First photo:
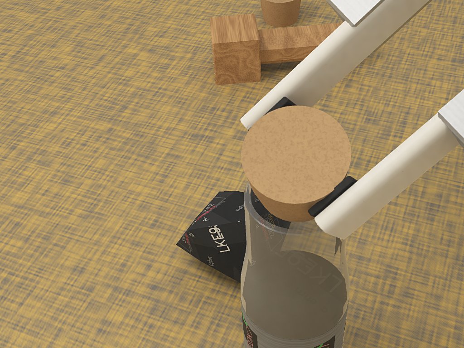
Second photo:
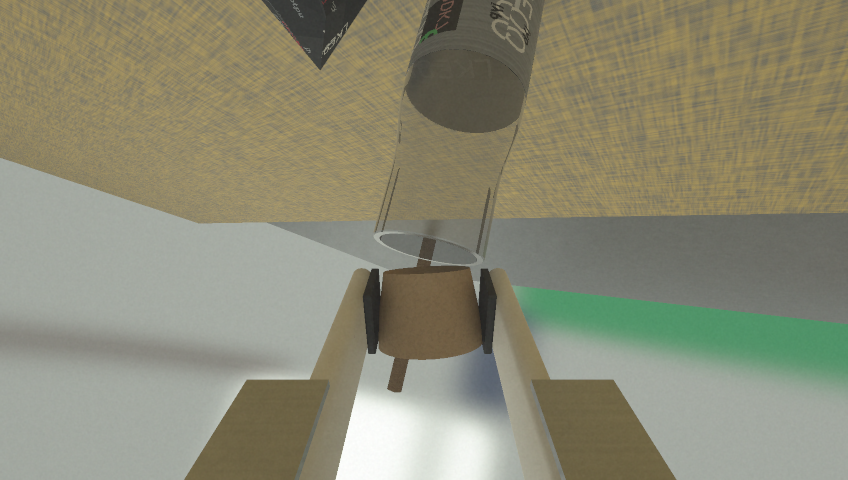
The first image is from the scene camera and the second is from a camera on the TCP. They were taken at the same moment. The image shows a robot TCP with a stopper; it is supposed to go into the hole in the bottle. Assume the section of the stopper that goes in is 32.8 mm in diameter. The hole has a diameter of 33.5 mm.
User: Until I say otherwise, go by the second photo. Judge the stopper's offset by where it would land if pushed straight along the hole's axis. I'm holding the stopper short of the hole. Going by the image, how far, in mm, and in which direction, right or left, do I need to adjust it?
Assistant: 1.0 mm, left
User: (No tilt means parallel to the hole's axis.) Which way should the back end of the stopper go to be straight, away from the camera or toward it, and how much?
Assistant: Toward the camera, 14 degrees.
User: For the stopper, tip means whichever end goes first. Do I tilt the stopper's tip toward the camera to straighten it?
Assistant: No.
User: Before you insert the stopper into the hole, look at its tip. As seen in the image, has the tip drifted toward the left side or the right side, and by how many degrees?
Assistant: The left side, 16 degrees
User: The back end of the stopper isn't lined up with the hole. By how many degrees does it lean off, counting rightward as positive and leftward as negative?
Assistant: +16°
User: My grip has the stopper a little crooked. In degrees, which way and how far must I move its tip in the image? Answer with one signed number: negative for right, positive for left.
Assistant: -16°
